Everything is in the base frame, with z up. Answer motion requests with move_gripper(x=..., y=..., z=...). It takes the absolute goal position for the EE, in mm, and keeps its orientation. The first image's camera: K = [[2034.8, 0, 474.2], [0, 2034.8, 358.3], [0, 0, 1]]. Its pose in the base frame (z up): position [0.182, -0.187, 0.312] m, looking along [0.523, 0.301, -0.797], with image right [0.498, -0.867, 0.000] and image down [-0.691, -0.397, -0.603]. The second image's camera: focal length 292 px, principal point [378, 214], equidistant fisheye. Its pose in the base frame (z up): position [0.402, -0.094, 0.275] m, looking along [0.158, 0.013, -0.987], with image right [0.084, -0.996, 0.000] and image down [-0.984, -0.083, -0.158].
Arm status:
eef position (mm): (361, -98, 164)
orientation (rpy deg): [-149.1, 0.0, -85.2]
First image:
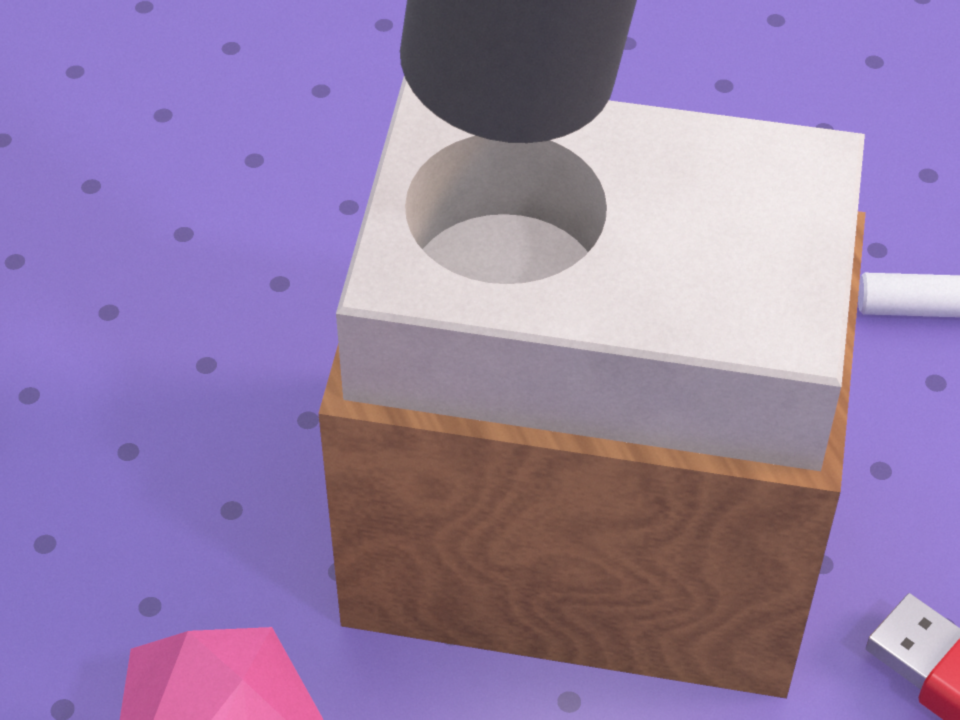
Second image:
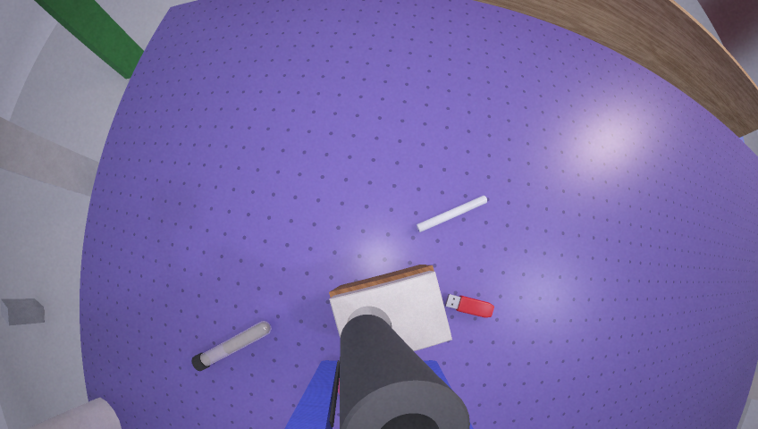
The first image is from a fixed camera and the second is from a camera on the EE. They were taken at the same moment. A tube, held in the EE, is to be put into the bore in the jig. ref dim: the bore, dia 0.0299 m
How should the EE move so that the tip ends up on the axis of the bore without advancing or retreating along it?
move_gripper(x=361, y=-98, z=164)
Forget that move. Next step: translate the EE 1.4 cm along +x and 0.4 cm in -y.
move_gripper(x=375, y=-102, z=164)
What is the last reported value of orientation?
[-149.1, 0.0, -85.2]
